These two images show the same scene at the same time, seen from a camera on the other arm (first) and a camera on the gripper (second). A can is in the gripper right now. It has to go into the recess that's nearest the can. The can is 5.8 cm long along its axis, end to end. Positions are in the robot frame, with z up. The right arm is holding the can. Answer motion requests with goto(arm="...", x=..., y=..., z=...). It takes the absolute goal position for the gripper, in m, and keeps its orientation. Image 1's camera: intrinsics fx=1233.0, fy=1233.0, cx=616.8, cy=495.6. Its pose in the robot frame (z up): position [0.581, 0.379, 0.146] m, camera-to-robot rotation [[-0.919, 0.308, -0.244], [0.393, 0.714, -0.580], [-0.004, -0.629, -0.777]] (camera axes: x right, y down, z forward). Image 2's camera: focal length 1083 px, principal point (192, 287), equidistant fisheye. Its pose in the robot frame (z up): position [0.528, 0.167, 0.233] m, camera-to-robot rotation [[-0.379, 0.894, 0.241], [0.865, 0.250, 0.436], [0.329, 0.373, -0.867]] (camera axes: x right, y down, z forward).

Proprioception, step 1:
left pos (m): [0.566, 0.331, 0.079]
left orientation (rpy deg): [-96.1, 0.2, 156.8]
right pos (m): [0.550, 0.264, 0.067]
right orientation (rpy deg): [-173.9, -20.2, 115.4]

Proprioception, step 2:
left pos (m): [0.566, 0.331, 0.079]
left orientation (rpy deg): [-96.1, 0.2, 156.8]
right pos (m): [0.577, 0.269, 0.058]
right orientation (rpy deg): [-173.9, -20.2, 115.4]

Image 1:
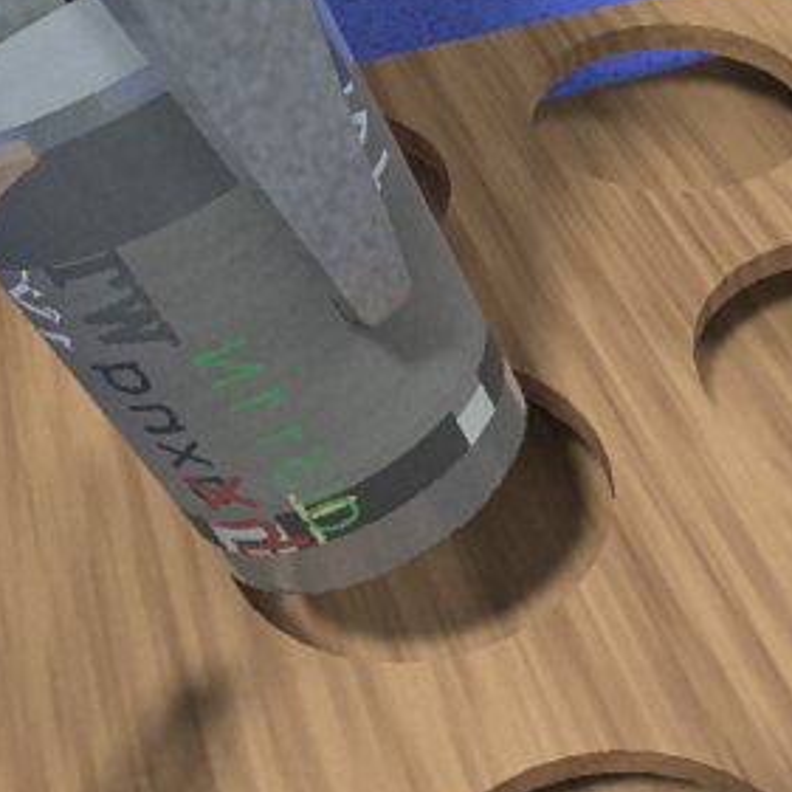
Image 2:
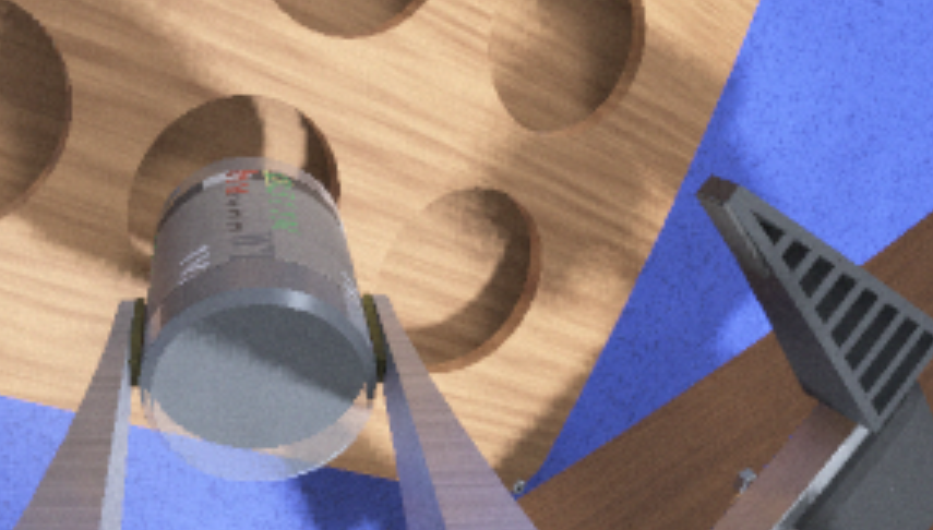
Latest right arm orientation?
[-173.9, -20.2, 115.4]
